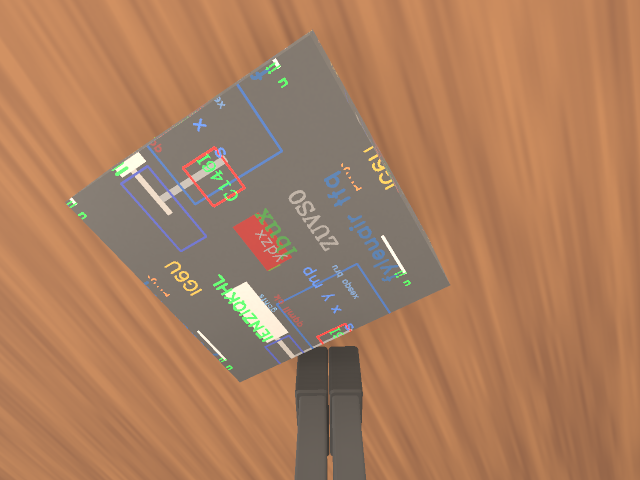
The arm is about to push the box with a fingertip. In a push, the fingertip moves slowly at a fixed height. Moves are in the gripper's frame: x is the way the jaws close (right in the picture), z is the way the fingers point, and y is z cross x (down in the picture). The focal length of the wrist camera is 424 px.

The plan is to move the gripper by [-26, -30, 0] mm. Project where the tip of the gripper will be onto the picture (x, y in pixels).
[224, 295]

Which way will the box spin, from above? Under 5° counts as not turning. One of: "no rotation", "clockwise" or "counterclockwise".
clockwise
